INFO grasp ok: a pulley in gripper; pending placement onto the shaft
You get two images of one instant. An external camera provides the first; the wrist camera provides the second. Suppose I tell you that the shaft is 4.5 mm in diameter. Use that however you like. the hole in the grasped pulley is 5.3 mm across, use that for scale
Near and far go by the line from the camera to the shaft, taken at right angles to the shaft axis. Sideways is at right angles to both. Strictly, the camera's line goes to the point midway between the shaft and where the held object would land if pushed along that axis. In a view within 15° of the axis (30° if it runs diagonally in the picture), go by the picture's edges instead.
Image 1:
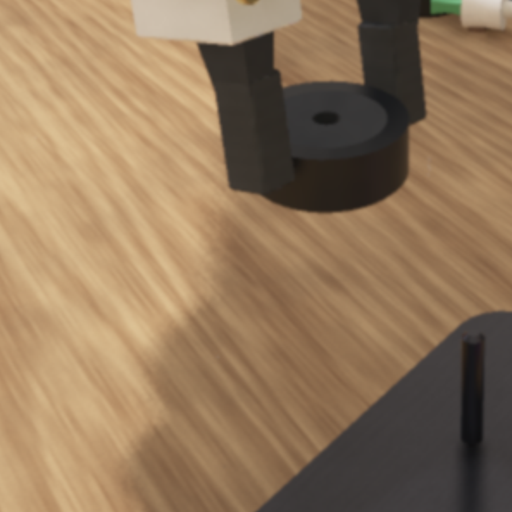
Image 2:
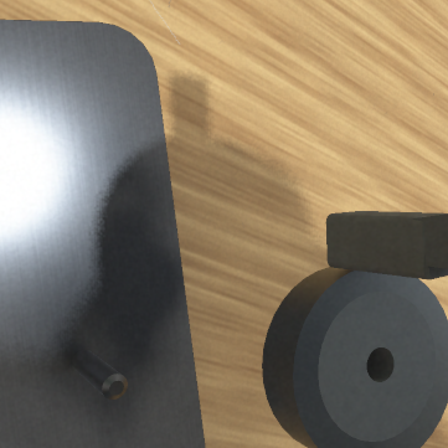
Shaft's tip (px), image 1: [473, 332]
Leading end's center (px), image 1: [328, 172]
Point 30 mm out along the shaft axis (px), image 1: [475, 188]
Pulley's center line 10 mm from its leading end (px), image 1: [326, 126]
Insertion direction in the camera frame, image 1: [-0.01, 0.91, 0.41]
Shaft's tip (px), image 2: [116, 388]
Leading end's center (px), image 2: [342, 355]
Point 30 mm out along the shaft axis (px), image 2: [180, 440]
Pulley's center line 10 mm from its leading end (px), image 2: [374, 363]
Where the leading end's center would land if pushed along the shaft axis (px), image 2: [265, 329]
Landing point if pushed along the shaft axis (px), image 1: [332, 297]
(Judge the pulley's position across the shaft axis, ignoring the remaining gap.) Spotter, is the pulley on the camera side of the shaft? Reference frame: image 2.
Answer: No
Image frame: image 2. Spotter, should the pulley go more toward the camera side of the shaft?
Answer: Yes
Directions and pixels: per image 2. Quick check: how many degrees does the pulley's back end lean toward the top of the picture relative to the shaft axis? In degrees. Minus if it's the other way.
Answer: 2
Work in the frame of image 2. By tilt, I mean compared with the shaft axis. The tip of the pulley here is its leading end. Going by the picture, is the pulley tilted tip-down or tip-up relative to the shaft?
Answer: tip-down
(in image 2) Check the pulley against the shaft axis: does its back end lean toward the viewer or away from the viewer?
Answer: Toward
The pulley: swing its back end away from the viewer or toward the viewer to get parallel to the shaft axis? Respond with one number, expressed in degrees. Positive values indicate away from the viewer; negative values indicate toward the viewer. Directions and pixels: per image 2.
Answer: 6
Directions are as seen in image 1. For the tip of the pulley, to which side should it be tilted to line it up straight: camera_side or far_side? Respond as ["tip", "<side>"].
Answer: ["tip", "camera_side"]
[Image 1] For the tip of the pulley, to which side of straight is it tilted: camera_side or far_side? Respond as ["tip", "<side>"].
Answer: ["tip", "far_side"]
